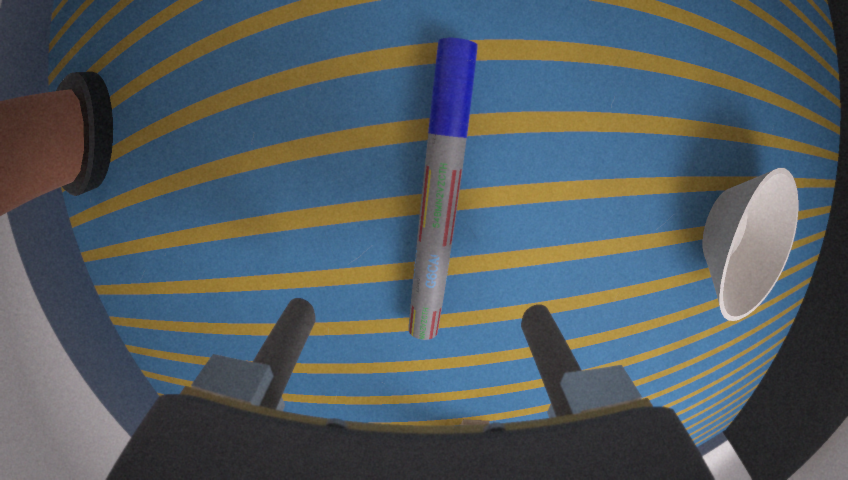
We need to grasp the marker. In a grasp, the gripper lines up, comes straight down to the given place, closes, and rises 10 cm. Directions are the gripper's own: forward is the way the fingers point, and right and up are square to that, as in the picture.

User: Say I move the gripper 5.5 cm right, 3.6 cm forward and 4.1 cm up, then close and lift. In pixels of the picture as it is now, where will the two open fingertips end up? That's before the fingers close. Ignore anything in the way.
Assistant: [450, 195] and [612, 205]

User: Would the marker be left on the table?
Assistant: Yes
